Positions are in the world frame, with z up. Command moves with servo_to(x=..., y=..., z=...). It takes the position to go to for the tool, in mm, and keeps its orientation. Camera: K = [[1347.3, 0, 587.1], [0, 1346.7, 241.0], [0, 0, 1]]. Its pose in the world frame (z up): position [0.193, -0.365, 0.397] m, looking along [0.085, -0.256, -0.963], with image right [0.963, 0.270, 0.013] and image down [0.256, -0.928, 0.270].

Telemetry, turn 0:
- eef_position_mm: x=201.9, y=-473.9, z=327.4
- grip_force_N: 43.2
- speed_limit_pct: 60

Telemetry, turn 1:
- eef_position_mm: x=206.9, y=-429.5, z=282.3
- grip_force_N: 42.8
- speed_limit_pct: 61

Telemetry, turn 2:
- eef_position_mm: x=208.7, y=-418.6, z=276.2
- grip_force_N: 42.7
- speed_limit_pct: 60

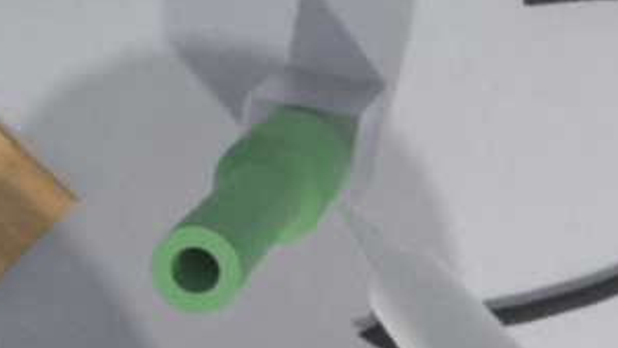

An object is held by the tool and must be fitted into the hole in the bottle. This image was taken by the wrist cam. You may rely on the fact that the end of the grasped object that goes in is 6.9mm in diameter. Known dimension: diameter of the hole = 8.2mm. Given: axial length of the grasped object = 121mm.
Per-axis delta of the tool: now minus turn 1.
x=1.8, y=10.9, z=-6.1

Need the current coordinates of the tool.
x=208.7, y=-418.6, z=276.2

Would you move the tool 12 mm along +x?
servo_to(x=220.7, y=-418.6, z=276.2)

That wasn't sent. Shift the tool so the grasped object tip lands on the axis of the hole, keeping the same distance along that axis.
servo_to(x=188.4, y=-437.1, z=276.2)
